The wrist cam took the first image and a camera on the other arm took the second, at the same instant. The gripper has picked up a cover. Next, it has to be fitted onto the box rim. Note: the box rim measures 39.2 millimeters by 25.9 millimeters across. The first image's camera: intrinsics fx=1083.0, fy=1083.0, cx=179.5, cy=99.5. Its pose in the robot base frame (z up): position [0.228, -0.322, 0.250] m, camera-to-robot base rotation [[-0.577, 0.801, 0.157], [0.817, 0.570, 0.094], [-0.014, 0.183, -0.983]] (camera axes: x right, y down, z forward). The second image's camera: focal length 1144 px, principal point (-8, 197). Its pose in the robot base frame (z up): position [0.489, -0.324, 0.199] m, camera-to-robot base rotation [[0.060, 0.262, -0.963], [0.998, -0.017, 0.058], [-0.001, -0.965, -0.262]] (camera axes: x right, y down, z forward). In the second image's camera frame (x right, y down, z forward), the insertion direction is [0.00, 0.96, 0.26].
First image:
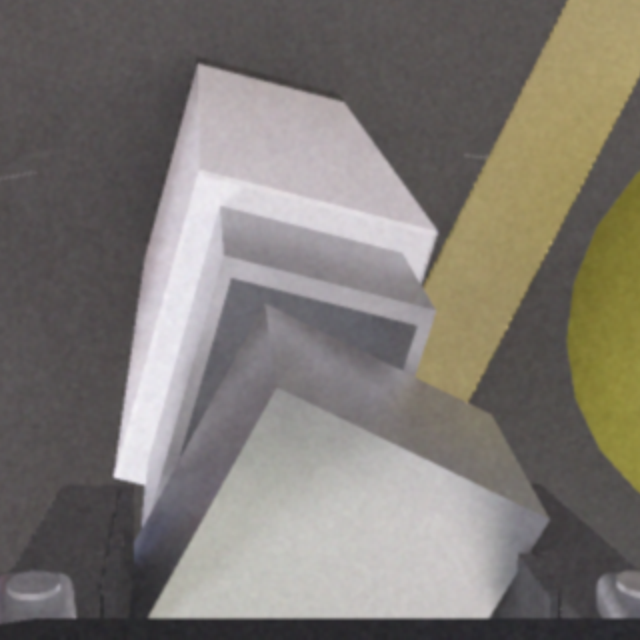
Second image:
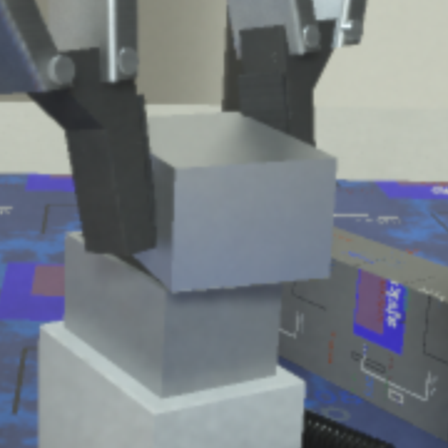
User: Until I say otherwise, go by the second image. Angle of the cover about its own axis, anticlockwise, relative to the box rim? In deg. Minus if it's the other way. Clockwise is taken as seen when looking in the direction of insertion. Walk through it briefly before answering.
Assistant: Across its leading end, its midline runs from (131, 255) to (276, 243)
Matched to the box rim, that would run from (138, 260) to (267, 239)
So it's rolled about 12° clockwise
Answer: -12
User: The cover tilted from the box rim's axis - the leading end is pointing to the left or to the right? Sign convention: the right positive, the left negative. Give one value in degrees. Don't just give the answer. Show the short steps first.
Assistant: Leading end at (204, 249)
20 mm back along its center line: (208, 148)
If it were straight, that would be at (209, 148)
The difference has a component of 1.1 px to the left
At about 5.38 px/mm, that's 1.1 / 5.38 = 0.2 mm
Its tail end leans asin(0.2 / 20) = 1° that way, so its leading end points to the right
Answer: +1
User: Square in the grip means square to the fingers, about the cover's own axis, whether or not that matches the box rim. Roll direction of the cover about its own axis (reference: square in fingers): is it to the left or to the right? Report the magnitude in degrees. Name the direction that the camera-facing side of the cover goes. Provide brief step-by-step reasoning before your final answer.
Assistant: Across its leading end, its midline runs from (131, 255) to (276, 243)
Square in the fingers, that would run from (151, 265) to (253, 234)
So it's rolled about 27° to the left
Answer: 27° left
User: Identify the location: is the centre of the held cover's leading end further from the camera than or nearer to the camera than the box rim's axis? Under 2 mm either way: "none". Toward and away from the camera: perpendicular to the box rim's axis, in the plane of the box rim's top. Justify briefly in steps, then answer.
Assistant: The second image: leading end at (204, 249), box rim at (168, 251)
The first image: leading end at (292, 508), box rim at (284, 432)
Let g be the gap along the axis, d the offset away from the second image's camera, and s the offset to the right in the second image
s ≈ 7.0 mm
In the second image it looks 0.7 mm out along the axis: 0.95 g + 0.3 d = 0.7
In the first image it looks -0.6 mm across the axis (right is positive): 0.85 d + 0.52 s = -0.6
Solving: g = 2.3 mm, d = -5.0 mm
Answer: nearer
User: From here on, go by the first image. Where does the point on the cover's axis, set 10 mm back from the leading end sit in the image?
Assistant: (299, 558)
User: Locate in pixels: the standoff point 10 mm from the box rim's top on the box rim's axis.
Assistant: (291, 476)
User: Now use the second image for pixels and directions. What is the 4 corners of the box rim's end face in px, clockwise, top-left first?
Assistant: (65, 233), (170, 218), (283, 272), (165, 291)
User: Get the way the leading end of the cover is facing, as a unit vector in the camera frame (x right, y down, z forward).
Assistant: [0.01, 0.96, 0.27]
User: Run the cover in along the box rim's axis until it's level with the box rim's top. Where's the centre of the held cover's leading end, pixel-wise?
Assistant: (204, 261)
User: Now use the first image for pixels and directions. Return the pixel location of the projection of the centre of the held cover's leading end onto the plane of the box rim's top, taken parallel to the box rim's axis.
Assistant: (290, 497)
